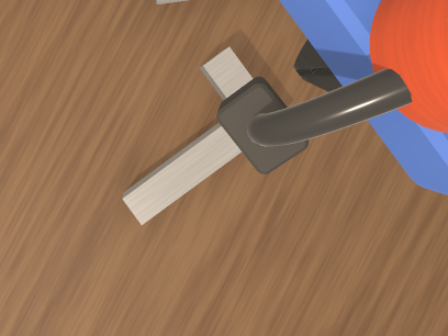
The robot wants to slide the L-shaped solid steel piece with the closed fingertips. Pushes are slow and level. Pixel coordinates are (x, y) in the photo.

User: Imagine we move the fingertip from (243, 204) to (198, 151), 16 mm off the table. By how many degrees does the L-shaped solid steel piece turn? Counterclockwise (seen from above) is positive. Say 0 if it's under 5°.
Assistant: -14
